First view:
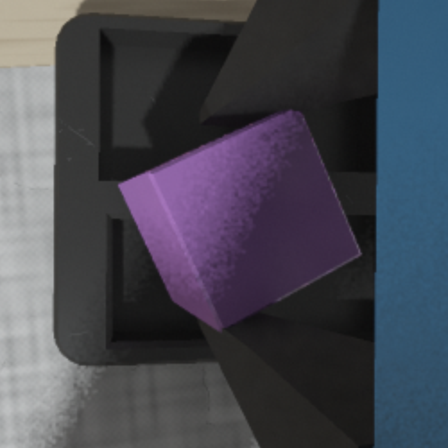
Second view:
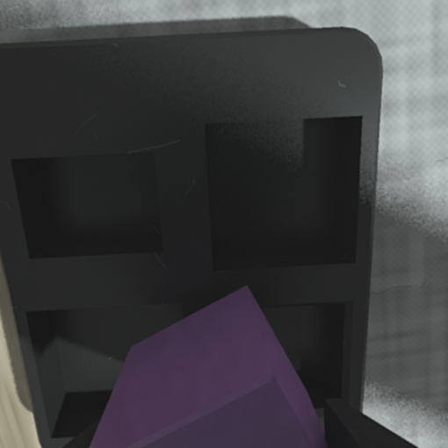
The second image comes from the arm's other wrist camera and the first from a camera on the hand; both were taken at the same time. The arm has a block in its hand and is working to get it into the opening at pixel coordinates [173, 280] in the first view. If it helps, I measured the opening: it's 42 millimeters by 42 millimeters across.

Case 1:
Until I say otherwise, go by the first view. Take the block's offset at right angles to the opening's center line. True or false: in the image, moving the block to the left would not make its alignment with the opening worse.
True
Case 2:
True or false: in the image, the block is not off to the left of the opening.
True
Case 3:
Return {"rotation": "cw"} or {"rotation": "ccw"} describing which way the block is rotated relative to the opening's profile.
{"rotation": "ccw"}
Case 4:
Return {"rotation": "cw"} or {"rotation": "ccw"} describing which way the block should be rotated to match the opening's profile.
{"rotation": "cw"}
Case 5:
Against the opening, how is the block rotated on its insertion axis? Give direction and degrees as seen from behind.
Anticlockwise 25.9°
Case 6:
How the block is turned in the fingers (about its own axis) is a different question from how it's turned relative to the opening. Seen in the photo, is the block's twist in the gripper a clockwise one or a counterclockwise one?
It's a counterclockwise twist.
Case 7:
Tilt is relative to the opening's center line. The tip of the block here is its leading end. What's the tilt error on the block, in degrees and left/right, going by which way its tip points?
6.2° left
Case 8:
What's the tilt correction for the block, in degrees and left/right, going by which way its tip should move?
6.2° right
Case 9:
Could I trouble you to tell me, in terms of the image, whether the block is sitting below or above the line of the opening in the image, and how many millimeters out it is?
Above, 22.2 mm
